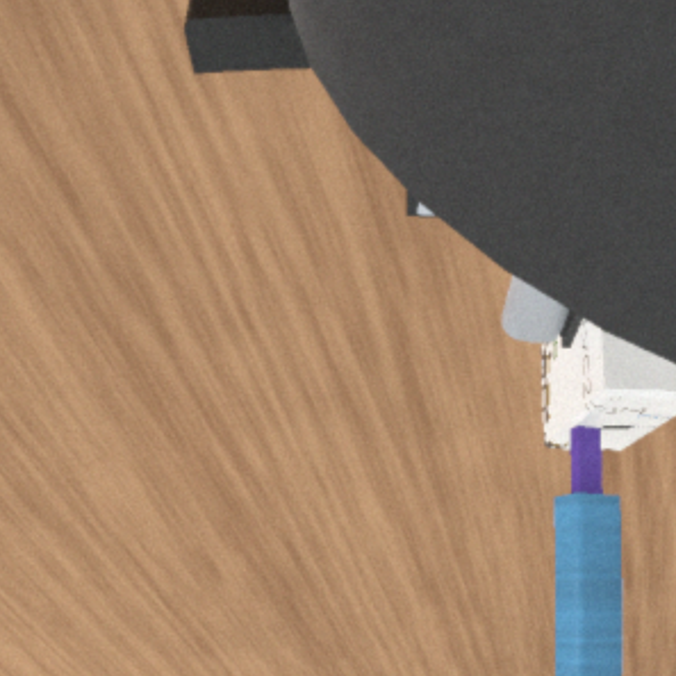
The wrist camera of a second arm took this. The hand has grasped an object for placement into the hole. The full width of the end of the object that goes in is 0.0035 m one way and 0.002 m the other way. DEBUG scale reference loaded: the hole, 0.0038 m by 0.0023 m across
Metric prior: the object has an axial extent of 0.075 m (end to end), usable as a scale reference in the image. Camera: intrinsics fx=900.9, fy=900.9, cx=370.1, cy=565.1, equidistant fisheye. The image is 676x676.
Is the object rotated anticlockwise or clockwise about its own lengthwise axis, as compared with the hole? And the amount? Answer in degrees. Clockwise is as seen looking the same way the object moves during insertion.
Hard to tell from this view: somewhere between 37° clockwise and 3° anticlockwise. A closer look or another angle would help.
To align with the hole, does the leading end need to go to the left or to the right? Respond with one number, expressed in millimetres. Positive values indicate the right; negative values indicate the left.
+4.1
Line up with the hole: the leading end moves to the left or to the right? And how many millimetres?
Right, 4.1 mm
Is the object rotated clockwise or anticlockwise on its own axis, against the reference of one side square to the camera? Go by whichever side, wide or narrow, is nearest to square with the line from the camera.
Clockwise
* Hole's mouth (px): [616, 427]
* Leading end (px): [585, 427]
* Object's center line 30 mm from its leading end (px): [588, 658]
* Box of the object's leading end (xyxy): [569, 425, 600, 430]
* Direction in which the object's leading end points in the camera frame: [0.00, -1.00, 0.05]
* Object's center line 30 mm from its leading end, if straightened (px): [588, 658]
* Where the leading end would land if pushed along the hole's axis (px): [585, 426]
